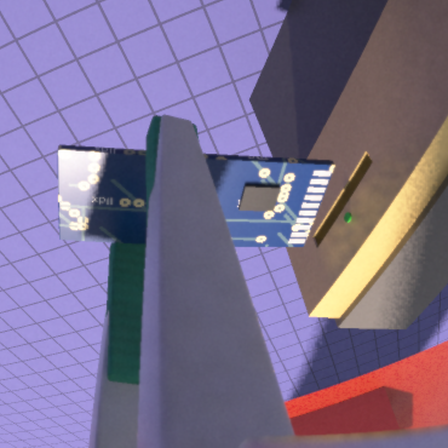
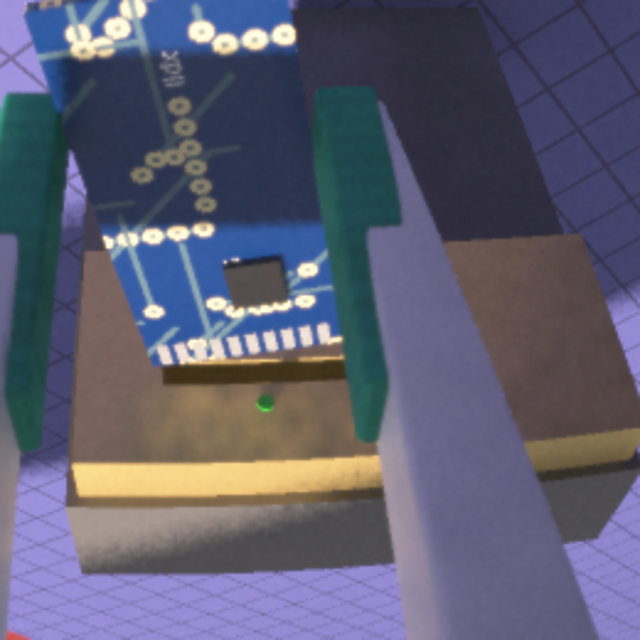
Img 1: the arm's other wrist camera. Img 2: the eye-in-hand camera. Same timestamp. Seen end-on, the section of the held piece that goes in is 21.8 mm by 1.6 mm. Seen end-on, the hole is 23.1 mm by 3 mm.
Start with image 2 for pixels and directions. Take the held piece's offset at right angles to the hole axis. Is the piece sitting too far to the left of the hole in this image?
Yes

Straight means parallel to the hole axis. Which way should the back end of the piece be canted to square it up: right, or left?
It should be canted right.

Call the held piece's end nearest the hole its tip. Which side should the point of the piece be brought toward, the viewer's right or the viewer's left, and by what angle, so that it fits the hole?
The viewer's left, 10.7°

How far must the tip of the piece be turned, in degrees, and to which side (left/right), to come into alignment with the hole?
10.7 degrees, left
